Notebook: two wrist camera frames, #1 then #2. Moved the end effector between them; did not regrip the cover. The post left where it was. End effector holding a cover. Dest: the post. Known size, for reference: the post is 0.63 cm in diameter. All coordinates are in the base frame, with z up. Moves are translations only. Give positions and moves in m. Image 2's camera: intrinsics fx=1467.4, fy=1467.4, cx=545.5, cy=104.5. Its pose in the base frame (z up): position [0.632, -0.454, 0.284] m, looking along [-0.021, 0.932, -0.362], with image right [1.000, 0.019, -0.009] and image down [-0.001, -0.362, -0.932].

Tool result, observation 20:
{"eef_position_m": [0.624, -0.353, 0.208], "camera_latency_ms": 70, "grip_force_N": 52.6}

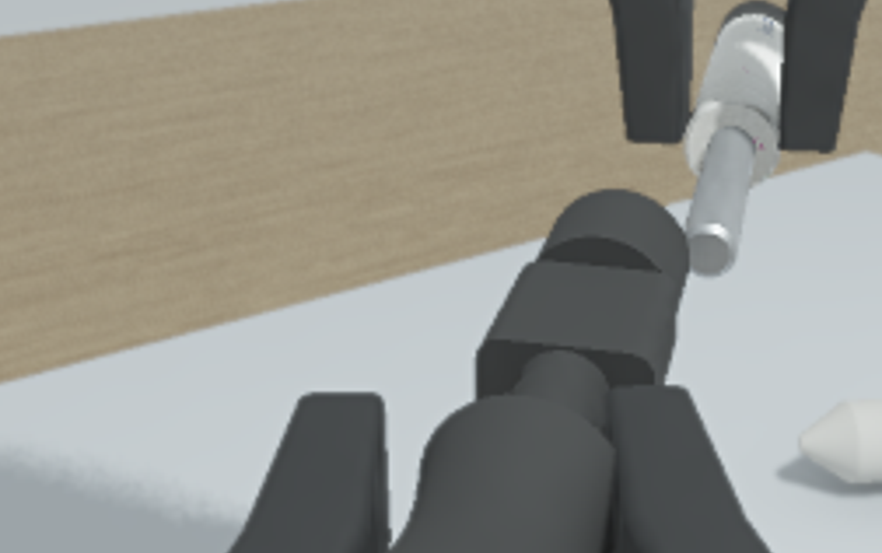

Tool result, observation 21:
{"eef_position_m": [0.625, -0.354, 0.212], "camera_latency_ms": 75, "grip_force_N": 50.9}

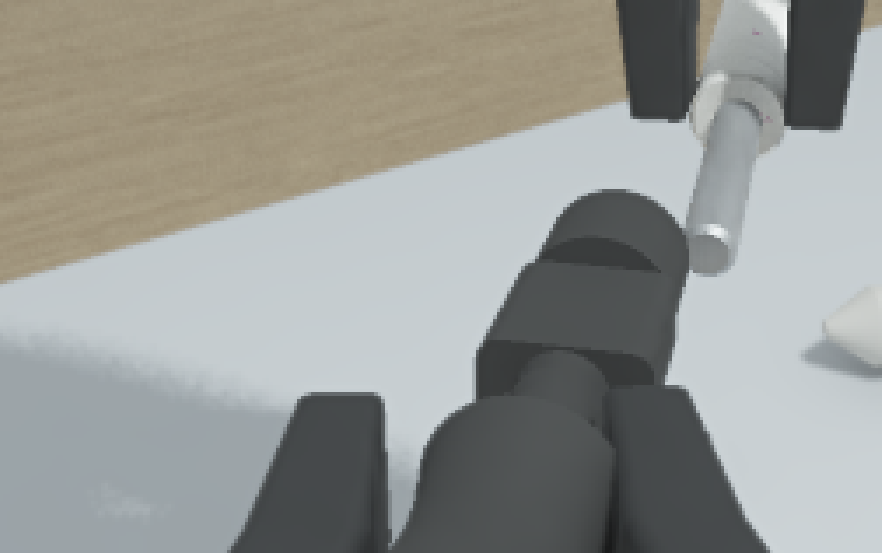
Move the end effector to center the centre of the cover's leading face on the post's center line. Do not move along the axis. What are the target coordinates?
[0.634, -0.356, 0.213]

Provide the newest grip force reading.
50.9 N
